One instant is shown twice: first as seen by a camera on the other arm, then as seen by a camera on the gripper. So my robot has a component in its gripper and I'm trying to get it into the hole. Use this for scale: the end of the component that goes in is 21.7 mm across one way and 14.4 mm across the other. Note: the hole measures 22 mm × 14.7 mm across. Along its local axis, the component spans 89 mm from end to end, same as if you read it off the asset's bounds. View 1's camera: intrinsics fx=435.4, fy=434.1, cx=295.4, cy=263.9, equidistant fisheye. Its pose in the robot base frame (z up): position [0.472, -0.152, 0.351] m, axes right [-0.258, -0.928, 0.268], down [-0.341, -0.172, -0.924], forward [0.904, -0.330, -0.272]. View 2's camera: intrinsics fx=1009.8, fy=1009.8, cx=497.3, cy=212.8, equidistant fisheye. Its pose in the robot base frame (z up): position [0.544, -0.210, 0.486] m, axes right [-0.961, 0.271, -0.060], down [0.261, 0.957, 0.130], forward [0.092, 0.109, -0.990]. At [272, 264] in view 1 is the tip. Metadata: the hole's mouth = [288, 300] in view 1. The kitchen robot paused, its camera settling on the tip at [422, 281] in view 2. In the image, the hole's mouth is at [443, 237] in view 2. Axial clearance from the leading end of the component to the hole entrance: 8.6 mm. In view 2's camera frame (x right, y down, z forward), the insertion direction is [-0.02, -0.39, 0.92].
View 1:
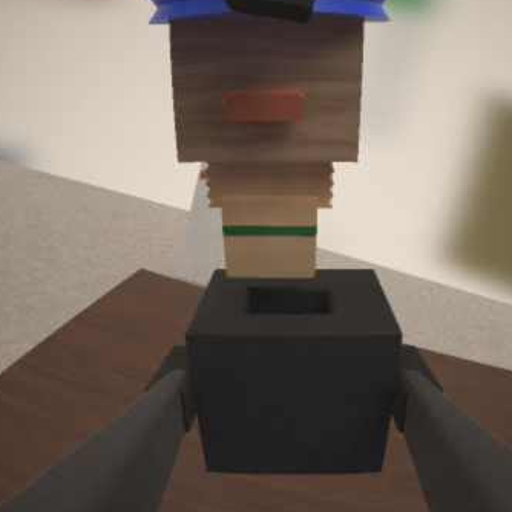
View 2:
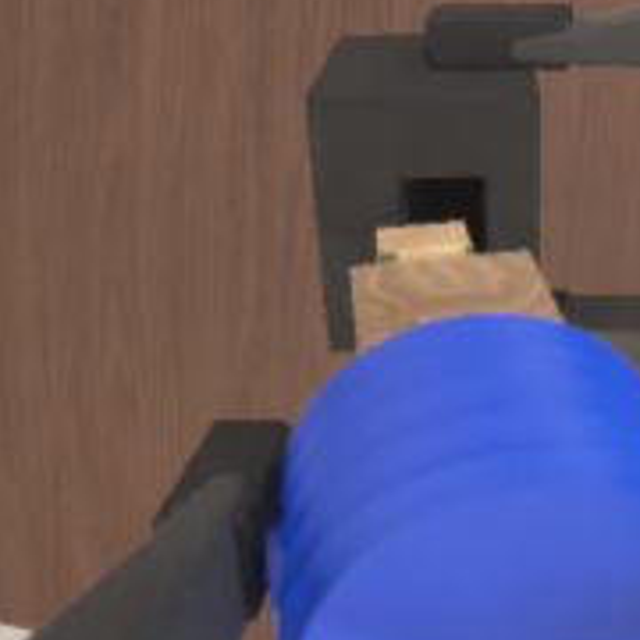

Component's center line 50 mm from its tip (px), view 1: [269, 64]
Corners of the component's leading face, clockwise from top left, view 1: [235, 251], [311, 251], [312, 278], [228, 277]
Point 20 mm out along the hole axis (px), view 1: [287, 225]
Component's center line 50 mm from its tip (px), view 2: [465, 451]
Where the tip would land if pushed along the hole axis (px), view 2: [424, 259]
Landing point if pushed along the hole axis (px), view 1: [272, 294]
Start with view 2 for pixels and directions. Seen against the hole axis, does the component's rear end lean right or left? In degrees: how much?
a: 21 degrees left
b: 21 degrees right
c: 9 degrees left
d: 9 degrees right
d
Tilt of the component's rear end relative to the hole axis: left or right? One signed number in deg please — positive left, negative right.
-9
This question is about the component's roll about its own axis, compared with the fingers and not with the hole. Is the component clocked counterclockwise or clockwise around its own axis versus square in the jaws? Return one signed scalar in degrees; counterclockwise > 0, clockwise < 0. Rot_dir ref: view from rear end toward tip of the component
0
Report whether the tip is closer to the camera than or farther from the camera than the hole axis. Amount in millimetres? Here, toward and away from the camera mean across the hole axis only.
Farther, 4.6 mm
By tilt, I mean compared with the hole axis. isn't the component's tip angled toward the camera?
no
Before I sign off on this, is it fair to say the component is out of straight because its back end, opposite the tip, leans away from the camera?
No
